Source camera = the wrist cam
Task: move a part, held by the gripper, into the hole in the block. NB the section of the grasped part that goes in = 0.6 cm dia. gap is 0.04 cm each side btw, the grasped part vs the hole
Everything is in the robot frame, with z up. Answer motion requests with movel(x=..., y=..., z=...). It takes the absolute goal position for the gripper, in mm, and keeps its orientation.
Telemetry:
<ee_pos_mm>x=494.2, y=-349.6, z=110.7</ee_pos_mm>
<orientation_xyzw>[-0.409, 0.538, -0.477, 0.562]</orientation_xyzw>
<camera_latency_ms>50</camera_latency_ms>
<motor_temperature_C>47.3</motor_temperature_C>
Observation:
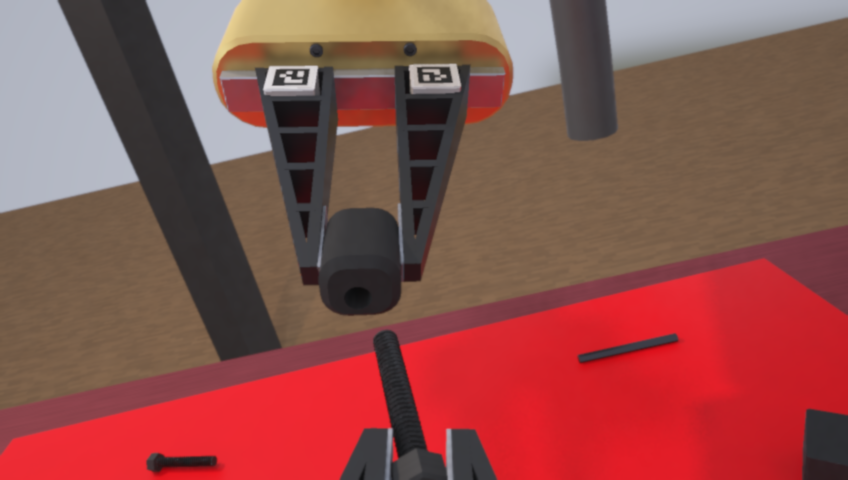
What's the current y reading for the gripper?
-349.6 mm
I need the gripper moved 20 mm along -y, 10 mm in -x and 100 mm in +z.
movel(x=484.2, y=-369.6, z=210.7)
